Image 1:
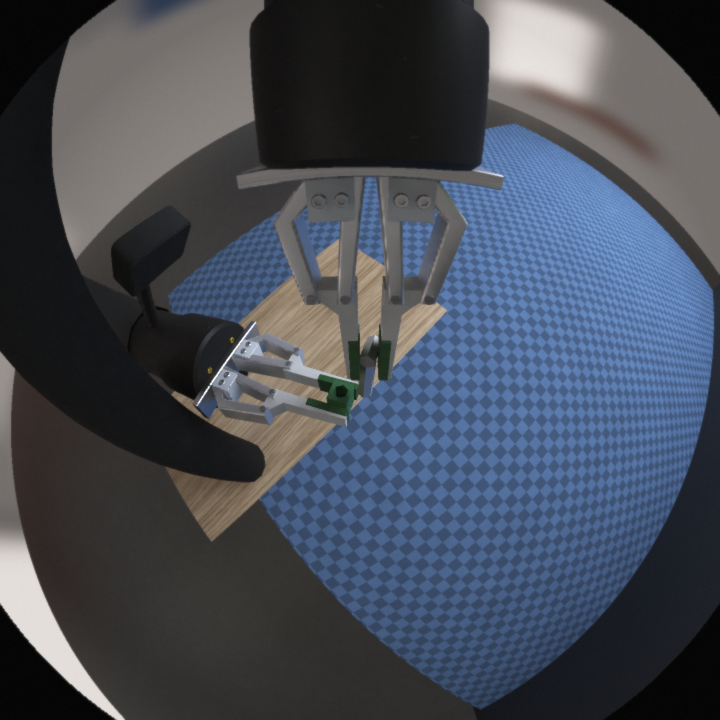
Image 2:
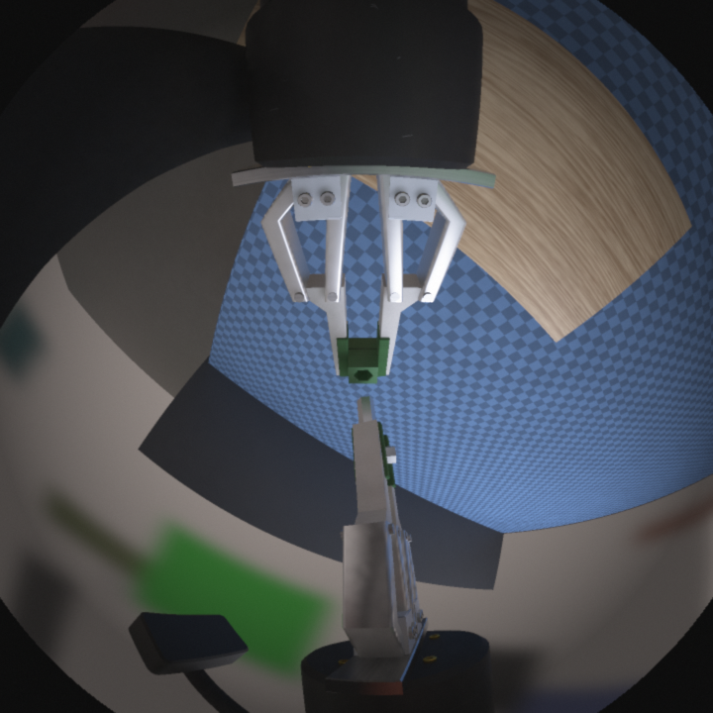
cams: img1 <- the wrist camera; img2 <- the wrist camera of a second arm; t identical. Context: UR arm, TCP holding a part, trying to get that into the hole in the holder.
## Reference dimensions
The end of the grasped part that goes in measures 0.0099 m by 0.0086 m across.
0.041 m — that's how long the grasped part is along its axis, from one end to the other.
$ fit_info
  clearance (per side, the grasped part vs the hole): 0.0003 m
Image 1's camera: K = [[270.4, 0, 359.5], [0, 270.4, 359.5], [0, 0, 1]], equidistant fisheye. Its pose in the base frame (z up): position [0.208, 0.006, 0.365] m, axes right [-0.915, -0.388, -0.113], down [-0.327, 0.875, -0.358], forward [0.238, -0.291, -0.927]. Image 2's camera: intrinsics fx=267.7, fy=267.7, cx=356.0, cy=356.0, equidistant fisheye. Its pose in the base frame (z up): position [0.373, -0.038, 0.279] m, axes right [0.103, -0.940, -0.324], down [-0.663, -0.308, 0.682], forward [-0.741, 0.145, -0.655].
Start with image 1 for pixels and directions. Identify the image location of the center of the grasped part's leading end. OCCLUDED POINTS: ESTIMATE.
(365, 392)
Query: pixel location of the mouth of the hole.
(340, 391)
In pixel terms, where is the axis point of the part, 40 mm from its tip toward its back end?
(369, 350)
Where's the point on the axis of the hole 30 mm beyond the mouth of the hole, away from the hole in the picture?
(338, 364)
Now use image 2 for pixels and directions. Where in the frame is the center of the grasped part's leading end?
(365, 399)
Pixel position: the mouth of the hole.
(363, 375)
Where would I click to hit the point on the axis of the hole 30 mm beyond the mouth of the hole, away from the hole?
(363, 424)
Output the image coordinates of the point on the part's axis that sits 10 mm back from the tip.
(366, 414)
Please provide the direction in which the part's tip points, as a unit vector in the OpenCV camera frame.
[-0.07, -0.75, 0.66]
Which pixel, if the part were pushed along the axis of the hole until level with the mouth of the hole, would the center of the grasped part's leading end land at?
(364, 393)
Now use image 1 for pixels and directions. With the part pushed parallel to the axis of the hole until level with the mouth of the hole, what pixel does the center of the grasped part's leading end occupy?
(364, 396)
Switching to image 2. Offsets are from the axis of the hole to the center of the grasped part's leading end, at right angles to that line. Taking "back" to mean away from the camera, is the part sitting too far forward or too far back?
too far back
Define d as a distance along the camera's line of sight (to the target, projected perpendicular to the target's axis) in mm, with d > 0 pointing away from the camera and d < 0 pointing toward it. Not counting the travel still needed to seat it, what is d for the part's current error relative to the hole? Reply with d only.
17.1
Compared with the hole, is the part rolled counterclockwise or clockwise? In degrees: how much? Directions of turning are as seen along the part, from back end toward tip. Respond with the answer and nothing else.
Counterclockwise, 0.7°
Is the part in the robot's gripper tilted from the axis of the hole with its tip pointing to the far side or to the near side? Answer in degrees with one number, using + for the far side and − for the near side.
-0.5
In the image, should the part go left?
Yes
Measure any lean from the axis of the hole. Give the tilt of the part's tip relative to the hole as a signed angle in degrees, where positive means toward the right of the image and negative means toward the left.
-4.1°
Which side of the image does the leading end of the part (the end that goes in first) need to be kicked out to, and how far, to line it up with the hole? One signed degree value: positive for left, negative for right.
-4.1°
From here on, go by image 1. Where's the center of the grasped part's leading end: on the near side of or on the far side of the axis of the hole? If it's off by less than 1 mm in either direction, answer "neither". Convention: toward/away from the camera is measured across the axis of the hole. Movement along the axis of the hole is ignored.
Near side
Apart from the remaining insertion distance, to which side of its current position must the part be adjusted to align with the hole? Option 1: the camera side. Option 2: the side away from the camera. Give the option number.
2
